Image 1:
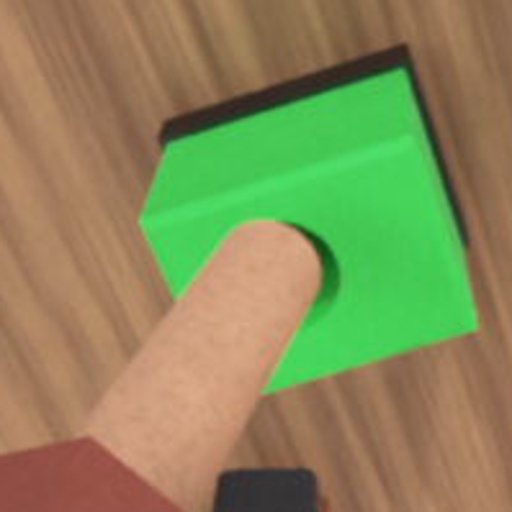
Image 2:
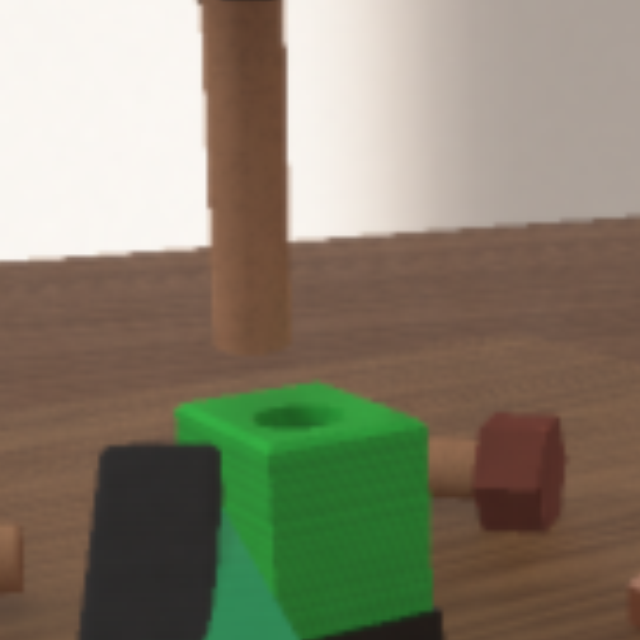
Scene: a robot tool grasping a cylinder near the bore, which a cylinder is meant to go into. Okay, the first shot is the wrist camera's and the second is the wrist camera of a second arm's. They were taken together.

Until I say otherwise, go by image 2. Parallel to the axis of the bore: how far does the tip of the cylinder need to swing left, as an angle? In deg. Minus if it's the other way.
-1
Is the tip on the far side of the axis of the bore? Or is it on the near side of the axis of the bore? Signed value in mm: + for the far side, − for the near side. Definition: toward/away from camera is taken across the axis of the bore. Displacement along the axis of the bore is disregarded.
-1
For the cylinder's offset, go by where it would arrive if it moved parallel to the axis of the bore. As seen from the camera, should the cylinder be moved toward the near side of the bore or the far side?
far
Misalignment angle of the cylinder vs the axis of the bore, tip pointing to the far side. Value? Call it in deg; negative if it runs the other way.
11
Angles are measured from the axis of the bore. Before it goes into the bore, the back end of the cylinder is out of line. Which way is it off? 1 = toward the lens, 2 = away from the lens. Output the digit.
1
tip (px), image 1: (268, 270)
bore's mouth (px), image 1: (278, 278)
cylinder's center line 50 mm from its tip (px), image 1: (149, 453)
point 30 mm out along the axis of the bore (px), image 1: (268, 370)
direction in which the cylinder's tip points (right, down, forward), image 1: [0.13, -0.48, 0.87]
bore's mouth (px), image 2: (298, 416)
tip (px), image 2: (252, 340)
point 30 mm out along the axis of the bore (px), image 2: (291, 260)
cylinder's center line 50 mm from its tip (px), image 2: (244, 77)
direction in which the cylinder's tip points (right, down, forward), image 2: [0.00, 0.92, 0.40]
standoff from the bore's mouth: 16 mm
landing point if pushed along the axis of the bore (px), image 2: (256, 420)
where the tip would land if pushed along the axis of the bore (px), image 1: (274, 228)
